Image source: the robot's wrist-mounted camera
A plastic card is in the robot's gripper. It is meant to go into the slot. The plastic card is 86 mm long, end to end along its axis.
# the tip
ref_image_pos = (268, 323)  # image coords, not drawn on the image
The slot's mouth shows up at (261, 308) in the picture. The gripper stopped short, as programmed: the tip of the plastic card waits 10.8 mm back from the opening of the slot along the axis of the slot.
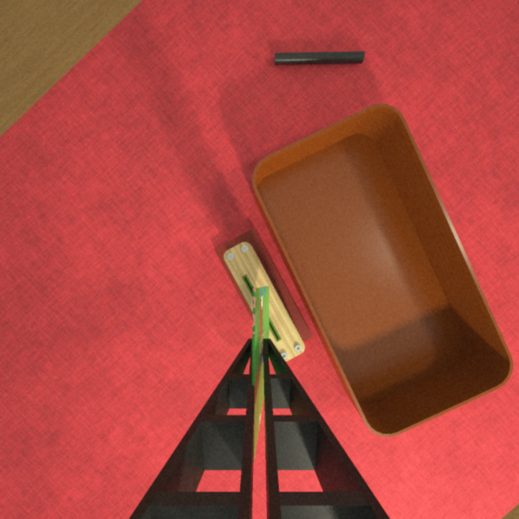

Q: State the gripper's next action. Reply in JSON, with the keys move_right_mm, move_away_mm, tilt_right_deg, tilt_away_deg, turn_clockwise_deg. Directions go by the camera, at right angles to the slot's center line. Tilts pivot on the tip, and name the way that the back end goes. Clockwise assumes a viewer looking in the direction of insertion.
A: {"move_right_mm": -4.2, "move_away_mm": -8.6, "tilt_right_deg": 5, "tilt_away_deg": 8, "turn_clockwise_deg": -28}
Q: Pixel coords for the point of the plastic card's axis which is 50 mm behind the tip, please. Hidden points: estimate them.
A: (262, 342)
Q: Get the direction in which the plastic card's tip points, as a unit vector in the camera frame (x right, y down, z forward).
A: [0.10, 0.11, 0.99]
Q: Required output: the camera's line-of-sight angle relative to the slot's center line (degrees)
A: 14 degrees
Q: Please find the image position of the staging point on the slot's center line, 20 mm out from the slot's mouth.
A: (261, 316)
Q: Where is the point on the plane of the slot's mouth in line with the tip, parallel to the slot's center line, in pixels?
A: (268, 319)
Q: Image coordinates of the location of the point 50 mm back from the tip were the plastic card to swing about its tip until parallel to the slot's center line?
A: (273, 356)
